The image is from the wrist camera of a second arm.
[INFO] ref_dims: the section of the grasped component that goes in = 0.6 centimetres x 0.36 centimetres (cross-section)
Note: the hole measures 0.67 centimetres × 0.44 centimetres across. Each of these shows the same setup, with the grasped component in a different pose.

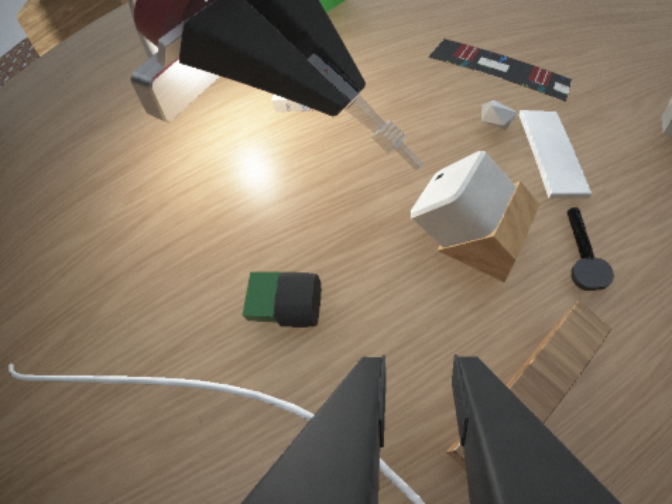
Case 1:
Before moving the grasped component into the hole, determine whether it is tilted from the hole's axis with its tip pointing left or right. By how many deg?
Left, 0.8°
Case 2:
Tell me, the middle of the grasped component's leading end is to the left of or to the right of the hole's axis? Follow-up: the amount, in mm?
Left, 3.6 mm
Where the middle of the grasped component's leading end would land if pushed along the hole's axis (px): (435, 182)

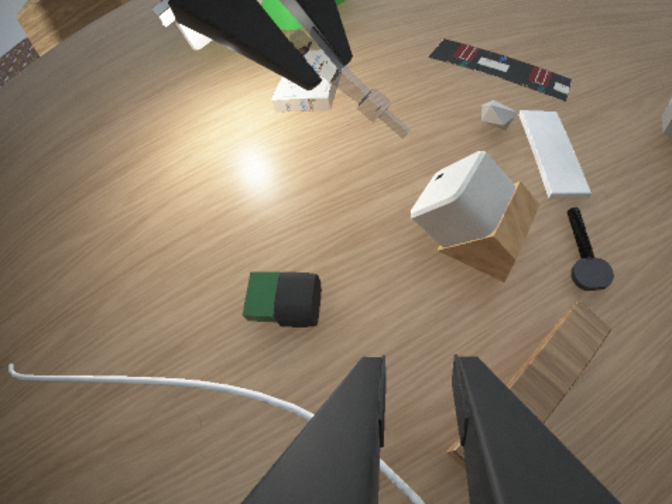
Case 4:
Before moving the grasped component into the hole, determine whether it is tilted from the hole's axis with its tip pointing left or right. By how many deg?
Right, 1.7°
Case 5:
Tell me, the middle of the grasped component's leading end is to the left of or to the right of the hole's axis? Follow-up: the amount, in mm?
Right, 3.7 mm
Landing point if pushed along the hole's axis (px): (446, 173)

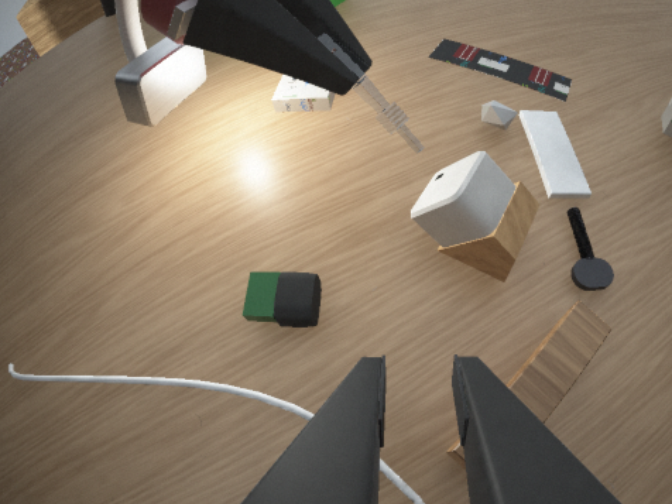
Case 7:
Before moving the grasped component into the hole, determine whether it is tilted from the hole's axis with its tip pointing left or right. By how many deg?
Left, 4.7°
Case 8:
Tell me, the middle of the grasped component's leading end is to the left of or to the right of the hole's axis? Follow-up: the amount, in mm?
Right, 2.7 mm
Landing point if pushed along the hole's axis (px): (443, 172)

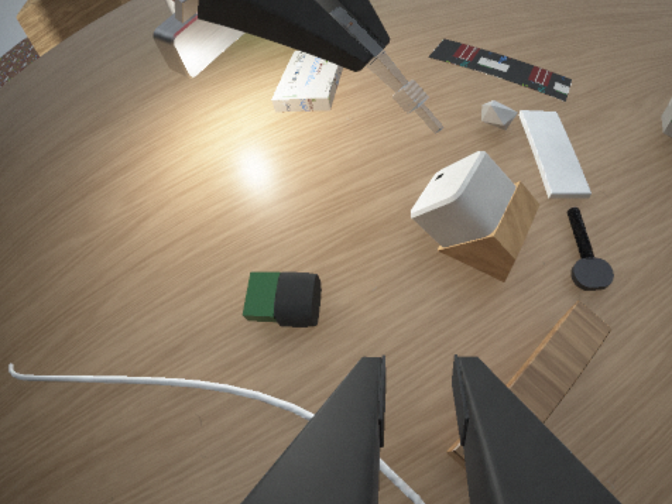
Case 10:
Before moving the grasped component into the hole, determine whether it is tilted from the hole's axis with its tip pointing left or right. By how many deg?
Left, 4.2°
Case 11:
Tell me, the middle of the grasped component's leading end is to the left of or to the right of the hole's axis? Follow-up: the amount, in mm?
Right, 16.3 mm
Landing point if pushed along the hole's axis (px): (465, 156)

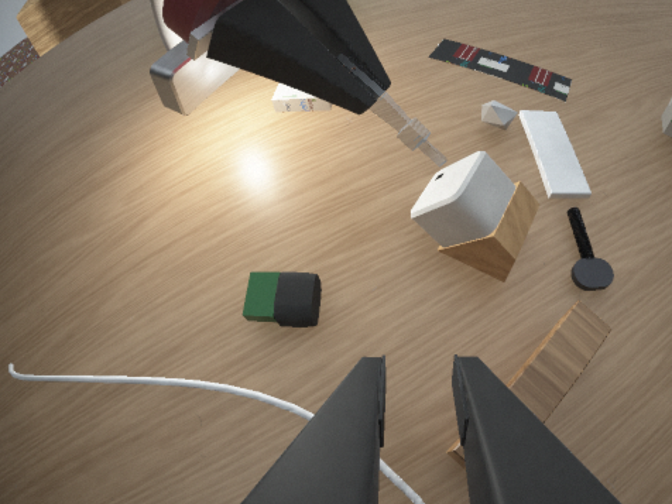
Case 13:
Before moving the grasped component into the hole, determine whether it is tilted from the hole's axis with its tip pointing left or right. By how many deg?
Right, 0.5°
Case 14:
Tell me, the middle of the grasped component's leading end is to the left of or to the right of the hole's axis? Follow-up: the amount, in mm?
Right, 6.3 mm
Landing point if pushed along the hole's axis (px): (447, 167)

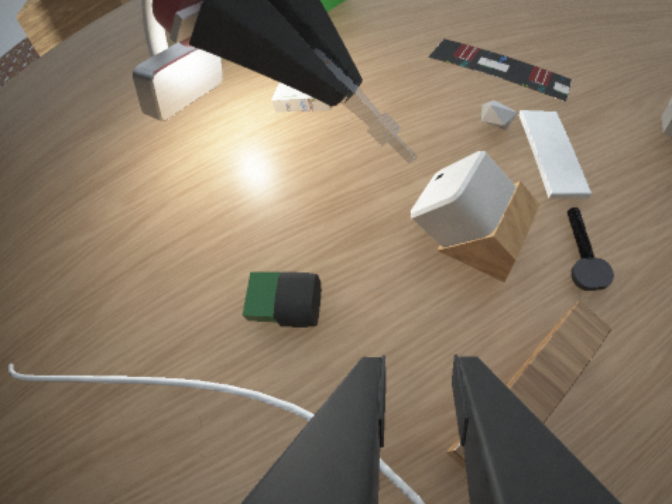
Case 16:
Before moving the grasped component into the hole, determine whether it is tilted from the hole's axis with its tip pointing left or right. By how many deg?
Left, 2.6°
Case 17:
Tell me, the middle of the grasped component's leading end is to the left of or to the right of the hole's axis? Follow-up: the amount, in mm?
Left, 3.2 mm
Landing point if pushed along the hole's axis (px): (434, 179)

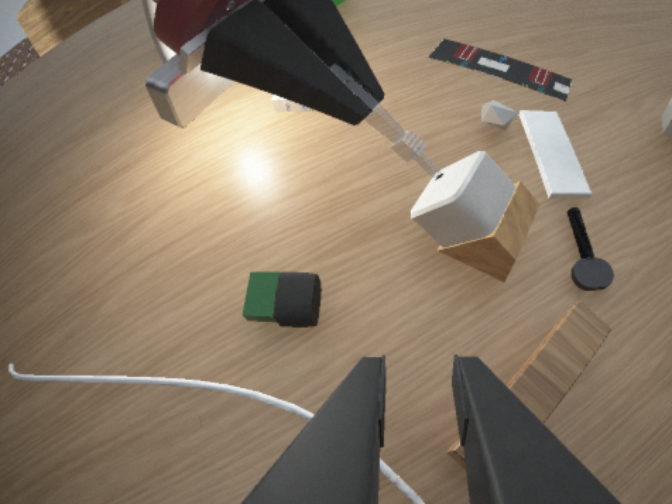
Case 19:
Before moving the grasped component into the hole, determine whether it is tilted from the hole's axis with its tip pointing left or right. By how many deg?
0.0°
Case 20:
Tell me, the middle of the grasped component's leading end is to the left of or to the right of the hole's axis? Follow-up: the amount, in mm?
0.0 mm
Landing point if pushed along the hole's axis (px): (439, 176)

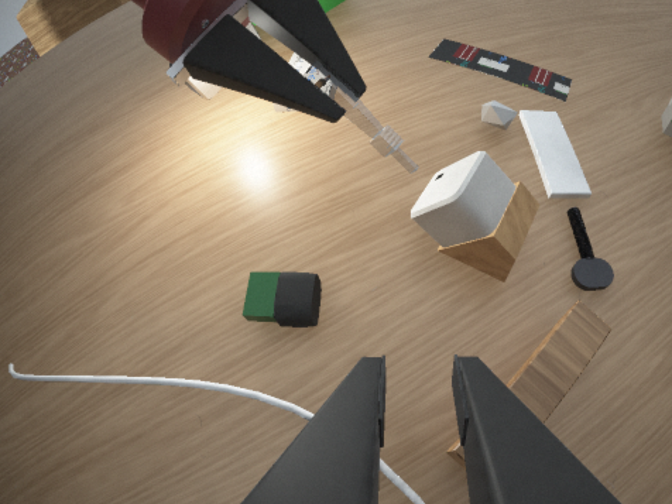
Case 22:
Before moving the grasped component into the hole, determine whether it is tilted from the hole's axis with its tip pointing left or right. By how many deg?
Left, 1.8°
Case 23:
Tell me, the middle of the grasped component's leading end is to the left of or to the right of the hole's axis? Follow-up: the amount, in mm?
Left, 6.7 mm
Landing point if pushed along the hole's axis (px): (427, 182)
